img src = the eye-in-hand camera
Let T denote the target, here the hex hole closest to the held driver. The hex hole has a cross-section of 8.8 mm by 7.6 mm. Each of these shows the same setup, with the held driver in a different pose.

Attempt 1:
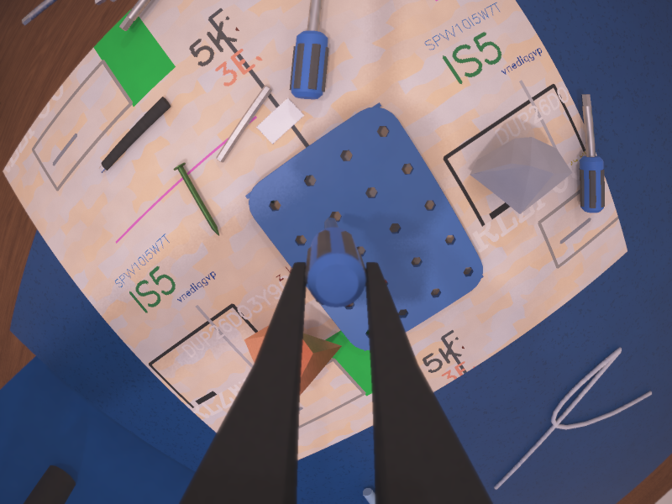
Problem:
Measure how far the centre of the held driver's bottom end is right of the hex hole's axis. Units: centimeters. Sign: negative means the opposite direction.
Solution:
-0.4
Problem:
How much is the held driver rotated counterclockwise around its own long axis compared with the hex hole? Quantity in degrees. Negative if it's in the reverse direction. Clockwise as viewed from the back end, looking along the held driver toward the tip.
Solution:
-16
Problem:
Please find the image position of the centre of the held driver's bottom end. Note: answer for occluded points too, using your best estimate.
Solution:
[330, 223]
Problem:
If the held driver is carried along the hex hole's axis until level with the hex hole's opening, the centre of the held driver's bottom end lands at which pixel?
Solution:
[330, 212]
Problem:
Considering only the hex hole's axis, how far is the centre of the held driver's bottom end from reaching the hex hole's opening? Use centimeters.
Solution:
Hard to tell from nearly end-on: probably 2.6 to 5.3 cm. A side view would settle it.

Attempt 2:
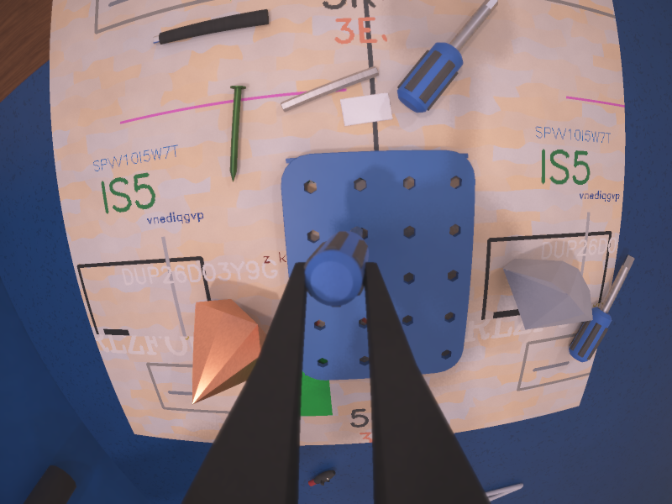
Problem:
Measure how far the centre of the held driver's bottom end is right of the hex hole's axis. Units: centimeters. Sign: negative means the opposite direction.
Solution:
-0.3
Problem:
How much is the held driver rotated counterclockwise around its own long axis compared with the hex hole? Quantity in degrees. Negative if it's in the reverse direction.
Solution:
-5
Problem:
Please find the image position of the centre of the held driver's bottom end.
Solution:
[357, 232]
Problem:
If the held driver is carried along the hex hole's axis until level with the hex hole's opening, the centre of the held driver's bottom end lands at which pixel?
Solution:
[356, 231]
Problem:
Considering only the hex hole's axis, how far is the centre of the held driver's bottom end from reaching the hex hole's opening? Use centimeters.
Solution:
Hard to tell from nearly end-on: probably 0 to 2.1 cm. A side view would settle it.

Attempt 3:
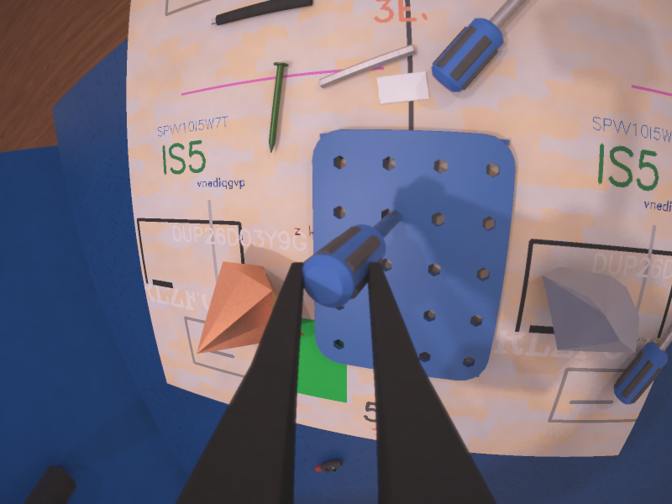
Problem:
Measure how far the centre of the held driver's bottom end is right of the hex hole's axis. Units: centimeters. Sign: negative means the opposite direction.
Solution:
0.5
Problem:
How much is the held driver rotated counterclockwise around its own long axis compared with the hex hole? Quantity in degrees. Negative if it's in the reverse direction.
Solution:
0
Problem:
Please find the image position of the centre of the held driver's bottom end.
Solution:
[395, 216]
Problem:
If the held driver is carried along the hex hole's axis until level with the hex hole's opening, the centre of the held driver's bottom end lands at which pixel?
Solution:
[395, 216]
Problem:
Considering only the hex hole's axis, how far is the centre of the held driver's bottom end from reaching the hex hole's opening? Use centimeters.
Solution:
Hard to tell from nearly end-on: probably 0 to 1.8 cm. A side view would settle it.

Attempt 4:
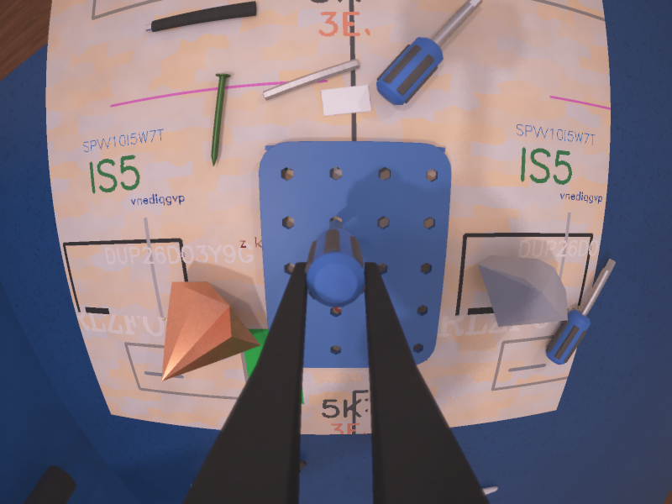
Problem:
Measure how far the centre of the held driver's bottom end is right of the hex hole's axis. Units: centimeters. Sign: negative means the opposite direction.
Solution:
0.0
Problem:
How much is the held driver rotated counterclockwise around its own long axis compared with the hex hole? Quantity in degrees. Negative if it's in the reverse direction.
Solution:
0
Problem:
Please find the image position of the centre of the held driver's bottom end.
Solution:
[335, 225]
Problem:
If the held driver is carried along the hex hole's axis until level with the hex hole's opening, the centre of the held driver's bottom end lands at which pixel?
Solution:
[335, 222]
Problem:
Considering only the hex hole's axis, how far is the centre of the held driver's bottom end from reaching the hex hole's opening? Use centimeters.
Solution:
Hard to tell from nearly end-on: probably 0.2 to 2.6 cm. A side view would settle it.

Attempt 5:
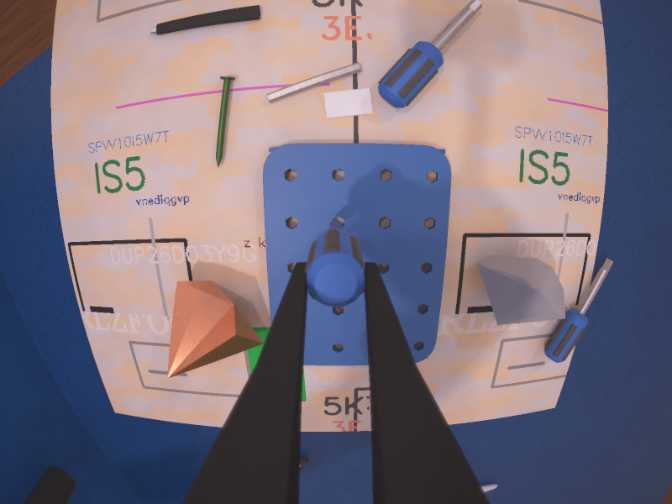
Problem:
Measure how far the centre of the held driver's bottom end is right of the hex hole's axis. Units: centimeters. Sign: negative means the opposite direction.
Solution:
-0.2
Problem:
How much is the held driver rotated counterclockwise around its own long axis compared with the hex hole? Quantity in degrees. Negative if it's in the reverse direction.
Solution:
0
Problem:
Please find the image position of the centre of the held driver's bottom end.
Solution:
[335, 225]
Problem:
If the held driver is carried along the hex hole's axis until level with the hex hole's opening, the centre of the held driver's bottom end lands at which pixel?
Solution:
[335, 220]
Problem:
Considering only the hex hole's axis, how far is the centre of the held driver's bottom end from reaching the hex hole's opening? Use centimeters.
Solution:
Hard to tell from nearly end-on: probably 0.6 to 3.1 cm. A side view would settle it.

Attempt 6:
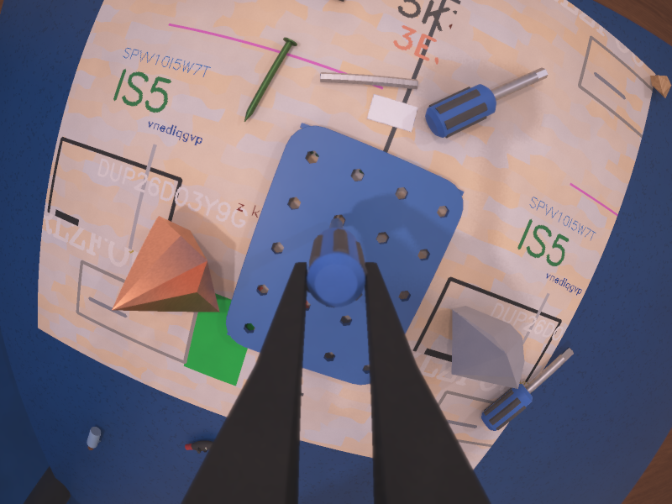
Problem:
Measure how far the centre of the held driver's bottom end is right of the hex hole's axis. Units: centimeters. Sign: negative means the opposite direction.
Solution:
-0.2
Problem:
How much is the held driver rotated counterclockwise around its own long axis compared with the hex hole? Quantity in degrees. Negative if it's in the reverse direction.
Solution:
4
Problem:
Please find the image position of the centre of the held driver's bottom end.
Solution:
[336, 223]
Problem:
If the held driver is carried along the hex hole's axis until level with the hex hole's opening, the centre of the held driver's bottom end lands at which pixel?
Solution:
[336, 221]
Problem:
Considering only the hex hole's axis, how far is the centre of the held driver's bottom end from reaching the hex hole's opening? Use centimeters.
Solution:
Hard to tell from nearly end-on: probably 0.1 to 2.5 cm. A side view would settle it.

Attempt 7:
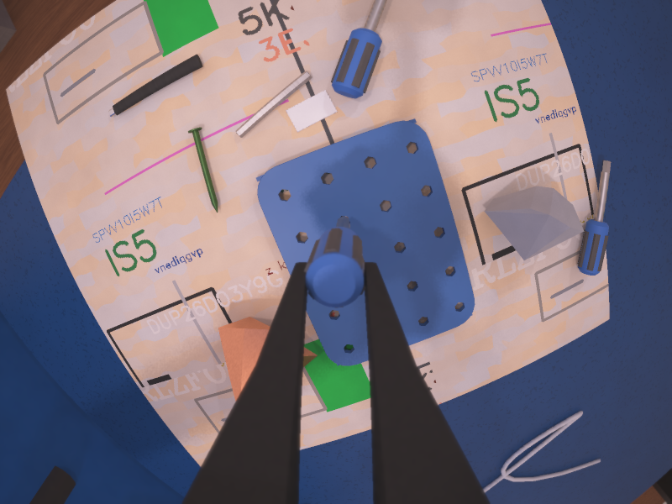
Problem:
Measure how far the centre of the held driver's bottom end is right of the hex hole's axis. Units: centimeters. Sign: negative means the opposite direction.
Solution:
-0.1
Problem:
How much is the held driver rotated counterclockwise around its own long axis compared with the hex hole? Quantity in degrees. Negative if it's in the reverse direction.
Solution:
-20
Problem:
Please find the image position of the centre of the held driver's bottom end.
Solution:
[343, 221]
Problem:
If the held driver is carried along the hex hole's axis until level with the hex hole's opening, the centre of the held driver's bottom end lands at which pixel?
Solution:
[341, 215]
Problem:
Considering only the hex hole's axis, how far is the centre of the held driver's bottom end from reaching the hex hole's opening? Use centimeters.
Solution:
Hard to tell from nearly end-on: probably 1.6 to 4.1 cm. A side view would settle it.

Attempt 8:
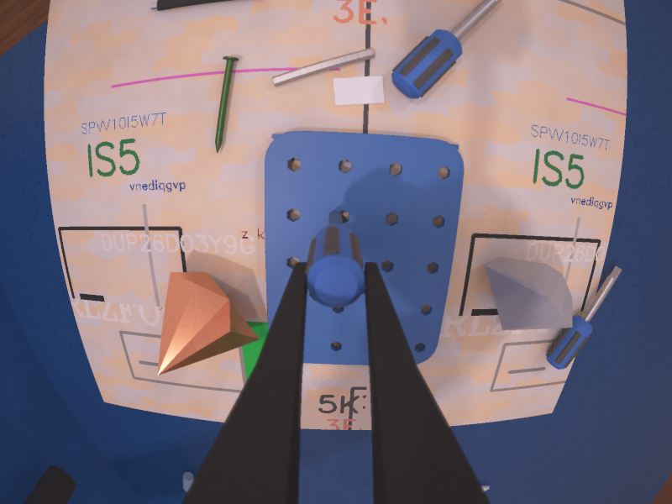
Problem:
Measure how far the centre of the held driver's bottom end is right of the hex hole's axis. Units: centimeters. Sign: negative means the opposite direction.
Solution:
-0.4
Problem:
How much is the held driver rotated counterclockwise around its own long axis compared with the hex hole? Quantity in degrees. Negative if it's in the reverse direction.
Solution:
4
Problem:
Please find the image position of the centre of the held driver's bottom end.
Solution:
[335, 215]
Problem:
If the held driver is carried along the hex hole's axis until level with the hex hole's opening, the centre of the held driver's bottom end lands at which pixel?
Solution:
[335, 215]
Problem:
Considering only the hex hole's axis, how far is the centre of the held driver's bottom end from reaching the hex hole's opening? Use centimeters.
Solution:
Hard to tell from nearly end-on: probably 0 to 1.8 cm. A side view would settle it.
